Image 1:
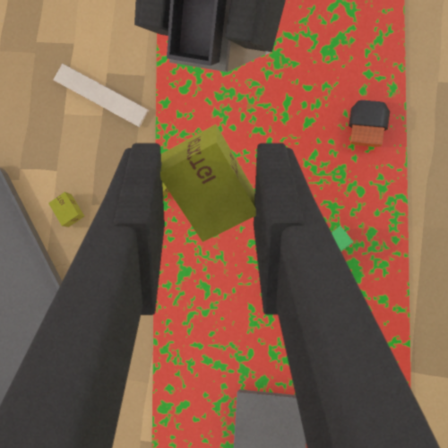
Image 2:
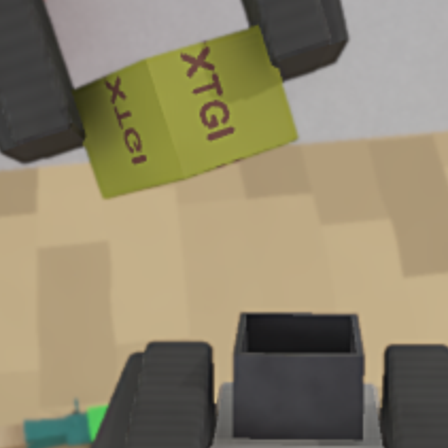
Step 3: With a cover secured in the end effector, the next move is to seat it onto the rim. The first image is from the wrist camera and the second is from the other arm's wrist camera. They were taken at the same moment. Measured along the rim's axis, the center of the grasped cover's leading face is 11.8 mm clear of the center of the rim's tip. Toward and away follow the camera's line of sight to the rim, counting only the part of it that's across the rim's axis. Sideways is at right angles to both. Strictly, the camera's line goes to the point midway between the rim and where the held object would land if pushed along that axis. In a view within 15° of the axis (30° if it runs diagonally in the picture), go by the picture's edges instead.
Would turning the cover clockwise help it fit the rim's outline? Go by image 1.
Yes.
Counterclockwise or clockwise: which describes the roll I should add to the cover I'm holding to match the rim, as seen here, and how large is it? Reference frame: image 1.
Clockwise, 35°.
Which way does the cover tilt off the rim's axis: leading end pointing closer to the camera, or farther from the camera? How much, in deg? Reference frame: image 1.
Farther, 12 deg
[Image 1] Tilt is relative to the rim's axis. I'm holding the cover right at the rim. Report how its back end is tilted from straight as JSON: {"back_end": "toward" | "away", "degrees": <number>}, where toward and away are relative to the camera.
{"back_end": "toward", "degrees": 12}
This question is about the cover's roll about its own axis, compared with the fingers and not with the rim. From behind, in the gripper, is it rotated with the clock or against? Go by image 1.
against
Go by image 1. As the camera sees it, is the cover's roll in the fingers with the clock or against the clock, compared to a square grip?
against the clock
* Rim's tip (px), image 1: (191, 26)
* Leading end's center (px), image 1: (209, 172)
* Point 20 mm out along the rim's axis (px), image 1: (165, 31)
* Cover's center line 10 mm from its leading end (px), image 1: (209, 187)
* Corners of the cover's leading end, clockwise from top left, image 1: (161, 153), (215, 123), (255, 191), (203, 218)
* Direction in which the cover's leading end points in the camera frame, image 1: [-0.01, -0.49, 0.87]
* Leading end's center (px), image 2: (198, 171)
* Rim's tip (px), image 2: (298, 333)
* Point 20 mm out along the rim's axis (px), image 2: (300, 139)
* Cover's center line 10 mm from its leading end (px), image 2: (172, 92)
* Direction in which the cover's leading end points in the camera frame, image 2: [0.30, 0.91, 0.29]
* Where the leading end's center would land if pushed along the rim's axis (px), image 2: (200, 263)
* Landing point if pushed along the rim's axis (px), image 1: (221, 161)
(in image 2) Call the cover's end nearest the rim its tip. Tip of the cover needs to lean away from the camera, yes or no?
Yes
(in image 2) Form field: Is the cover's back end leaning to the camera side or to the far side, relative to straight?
The back end leans 5° to the far side.
